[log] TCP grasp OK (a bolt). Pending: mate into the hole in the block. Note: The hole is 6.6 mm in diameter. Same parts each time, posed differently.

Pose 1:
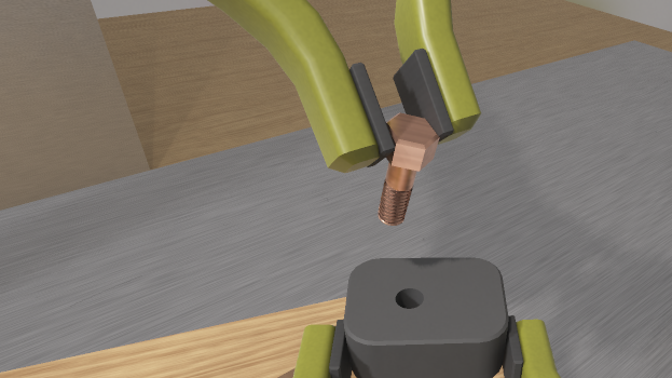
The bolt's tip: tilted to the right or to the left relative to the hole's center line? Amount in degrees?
13 deg left

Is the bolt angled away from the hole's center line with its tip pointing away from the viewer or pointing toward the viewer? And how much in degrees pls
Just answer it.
7 deg away

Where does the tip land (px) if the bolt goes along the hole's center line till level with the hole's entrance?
(395, 277)

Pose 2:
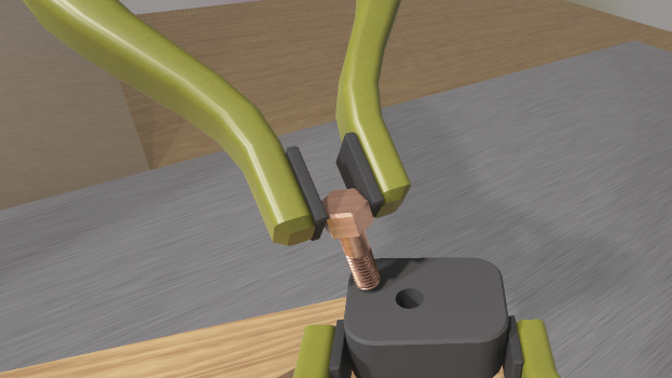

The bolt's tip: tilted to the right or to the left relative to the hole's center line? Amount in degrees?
8 deg right

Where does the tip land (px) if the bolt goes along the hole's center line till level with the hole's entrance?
(368, 286)

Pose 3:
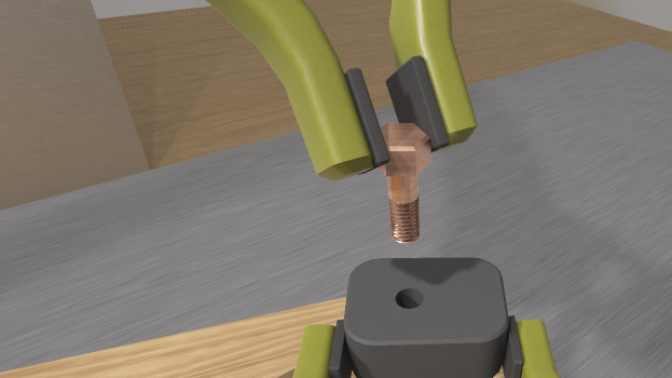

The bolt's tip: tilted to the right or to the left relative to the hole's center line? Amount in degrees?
0 deg

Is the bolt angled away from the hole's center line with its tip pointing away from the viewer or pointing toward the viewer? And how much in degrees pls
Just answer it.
0 deg

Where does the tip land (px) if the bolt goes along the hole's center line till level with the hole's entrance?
(408, 298)

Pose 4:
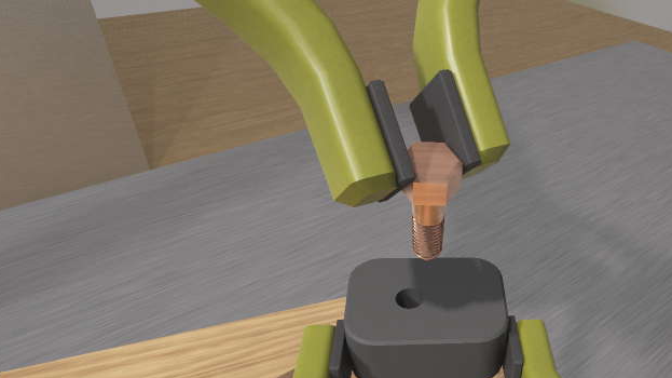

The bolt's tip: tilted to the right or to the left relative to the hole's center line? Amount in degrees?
1 deg left

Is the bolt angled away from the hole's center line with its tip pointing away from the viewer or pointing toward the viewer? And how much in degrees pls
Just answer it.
11 deg away

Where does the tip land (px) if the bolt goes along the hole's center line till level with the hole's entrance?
(428, 323)

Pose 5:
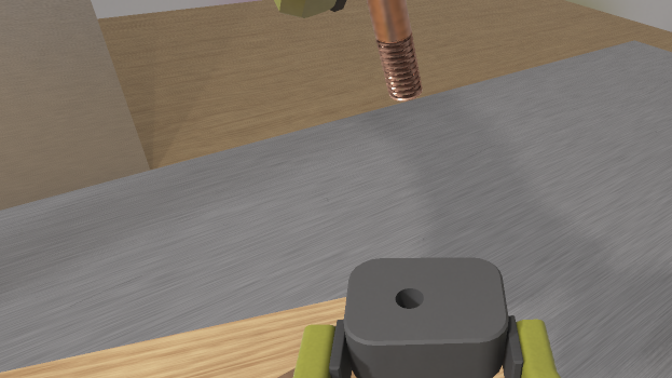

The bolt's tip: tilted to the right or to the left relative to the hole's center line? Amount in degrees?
9 deg right

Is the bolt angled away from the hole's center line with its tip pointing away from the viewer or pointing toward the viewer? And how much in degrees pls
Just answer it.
5 deg away

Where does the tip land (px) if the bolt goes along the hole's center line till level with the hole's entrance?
(414, 295)

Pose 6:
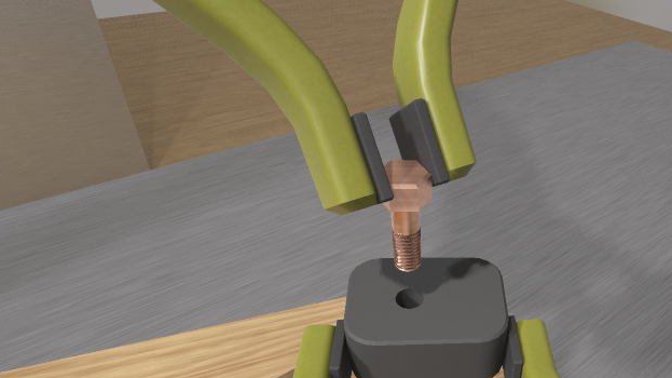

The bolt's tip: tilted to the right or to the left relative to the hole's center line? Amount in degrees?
0 deg

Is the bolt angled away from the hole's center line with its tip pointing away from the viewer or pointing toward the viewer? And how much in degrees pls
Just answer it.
0 deg

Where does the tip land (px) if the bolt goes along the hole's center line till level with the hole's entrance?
(409, 298)

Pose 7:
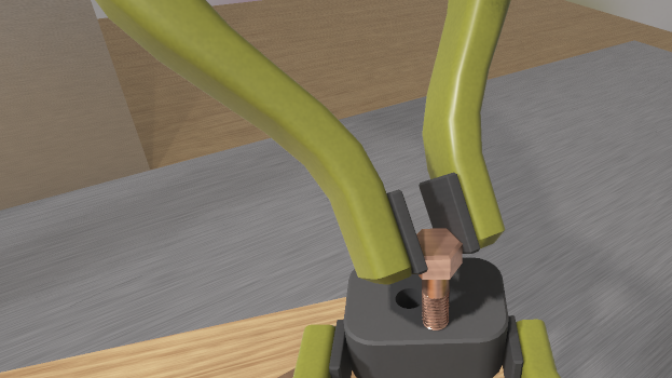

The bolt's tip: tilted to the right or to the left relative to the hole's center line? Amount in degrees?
0 deg

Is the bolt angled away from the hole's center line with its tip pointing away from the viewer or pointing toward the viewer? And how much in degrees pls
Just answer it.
0 deg

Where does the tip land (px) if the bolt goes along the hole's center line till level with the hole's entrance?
(435, 321)

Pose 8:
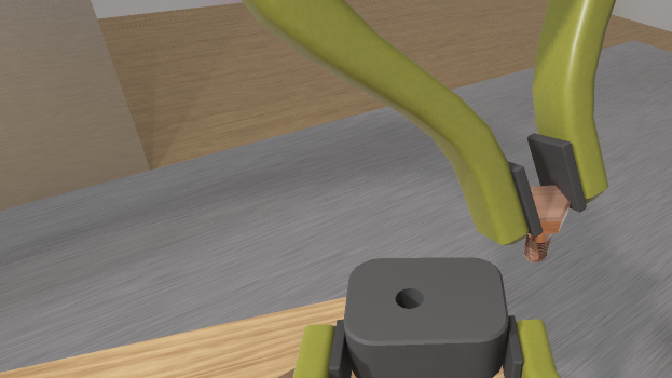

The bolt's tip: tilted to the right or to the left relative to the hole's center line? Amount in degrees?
1 deg right

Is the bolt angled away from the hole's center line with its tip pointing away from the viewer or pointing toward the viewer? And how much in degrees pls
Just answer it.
20 deg away

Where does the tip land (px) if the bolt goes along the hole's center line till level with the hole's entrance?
(534, 257)
